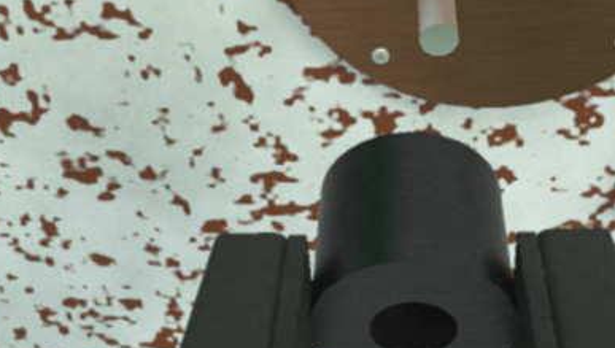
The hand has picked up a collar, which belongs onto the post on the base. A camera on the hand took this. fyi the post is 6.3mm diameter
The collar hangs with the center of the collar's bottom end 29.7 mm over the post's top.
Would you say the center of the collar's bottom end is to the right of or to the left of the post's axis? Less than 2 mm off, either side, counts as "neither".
Left
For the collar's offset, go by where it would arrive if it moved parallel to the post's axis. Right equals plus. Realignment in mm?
5.4 mm
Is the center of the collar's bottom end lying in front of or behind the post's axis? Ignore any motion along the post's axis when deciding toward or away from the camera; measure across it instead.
Behind
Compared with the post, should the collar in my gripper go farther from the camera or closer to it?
It should go closer to the camera.
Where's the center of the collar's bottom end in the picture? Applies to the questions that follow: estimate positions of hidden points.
(410,196)
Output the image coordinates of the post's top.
(439,40)
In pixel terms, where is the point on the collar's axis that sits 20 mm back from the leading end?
(413,320)
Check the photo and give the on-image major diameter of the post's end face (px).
39 px
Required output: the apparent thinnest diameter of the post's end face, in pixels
32 px
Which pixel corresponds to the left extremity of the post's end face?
(419,40)
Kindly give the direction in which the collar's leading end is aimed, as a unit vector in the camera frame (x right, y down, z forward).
[0.02, -0.59, 0.81]
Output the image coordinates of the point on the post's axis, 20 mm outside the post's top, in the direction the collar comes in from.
(445,118)
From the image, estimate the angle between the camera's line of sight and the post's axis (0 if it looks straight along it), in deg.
35°
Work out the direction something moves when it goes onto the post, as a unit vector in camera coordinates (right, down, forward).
[0.02, -0.56, 0.83]
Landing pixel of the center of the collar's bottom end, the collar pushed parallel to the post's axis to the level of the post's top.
(407,69)
